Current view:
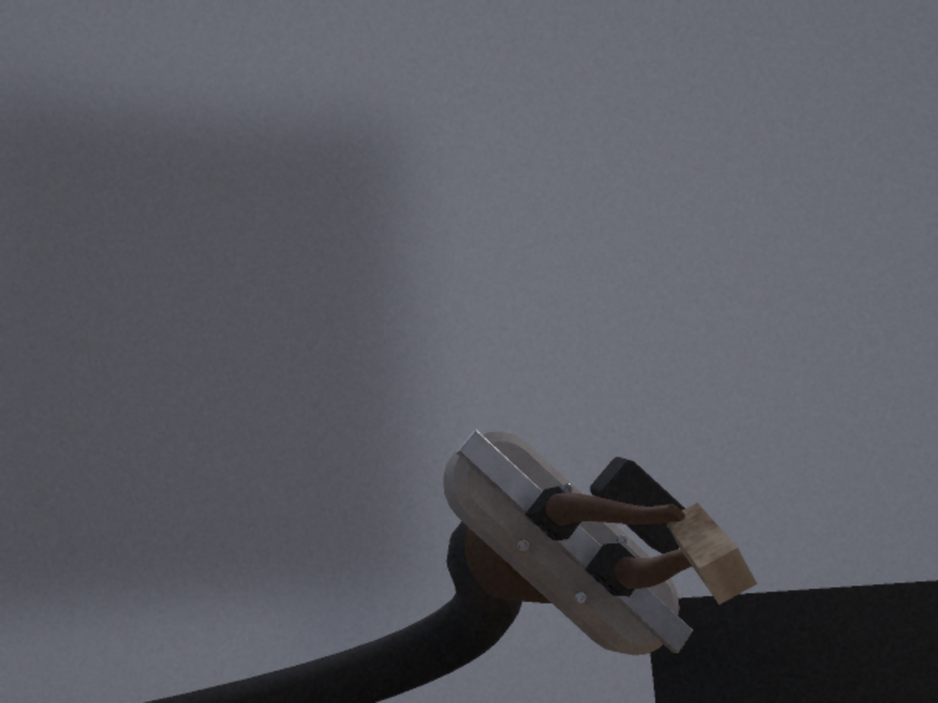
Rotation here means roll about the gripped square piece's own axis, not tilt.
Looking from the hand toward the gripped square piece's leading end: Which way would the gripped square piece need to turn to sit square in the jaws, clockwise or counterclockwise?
clockwise
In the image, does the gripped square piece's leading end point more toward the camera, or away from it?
toward
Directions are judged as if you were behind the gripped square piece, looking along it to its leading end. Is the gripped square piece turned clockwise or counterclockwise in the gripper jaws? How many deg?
counterclockwise, 17°
